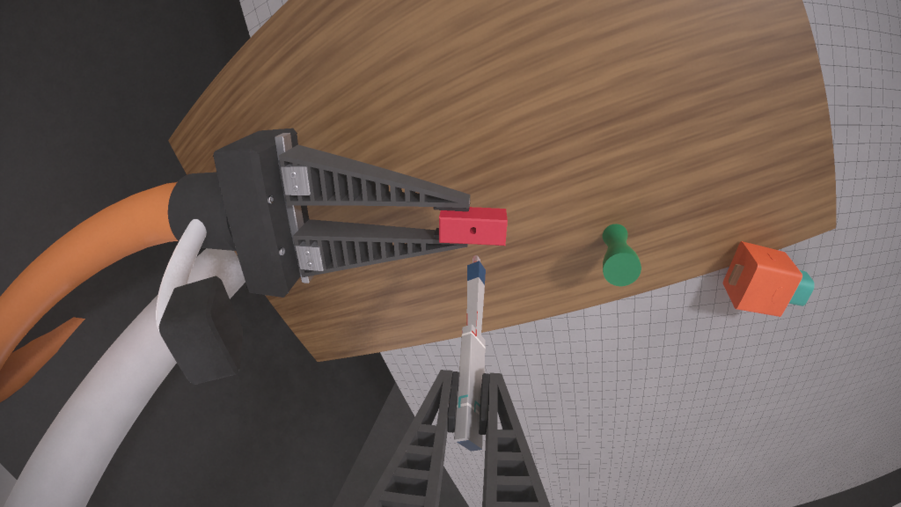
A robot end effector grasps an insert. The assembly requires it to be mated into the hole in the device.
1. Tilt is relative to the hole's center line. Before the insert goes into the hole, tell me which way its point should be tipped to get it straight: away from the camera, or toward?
Away
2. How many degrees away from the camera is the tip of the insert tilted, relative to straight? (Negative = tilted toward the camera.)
-10°
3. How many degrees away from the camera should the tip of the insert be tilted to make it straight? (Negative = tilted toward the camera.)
10°
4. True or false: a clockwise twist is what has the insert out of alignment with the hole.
False
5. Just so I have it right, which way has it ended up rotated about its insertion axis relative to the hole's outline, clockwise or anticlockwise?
Anticlockwise
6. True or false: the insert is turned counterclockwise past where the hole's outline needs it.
True
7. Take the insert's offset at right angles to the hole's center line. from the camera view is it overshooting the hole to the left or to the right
to the right
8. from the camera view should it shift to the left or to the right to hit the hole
to the left
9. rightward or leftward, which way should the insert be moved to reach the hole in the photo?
leftward
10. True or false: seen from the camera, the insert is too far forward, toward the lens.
False
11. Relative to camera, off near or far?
Far
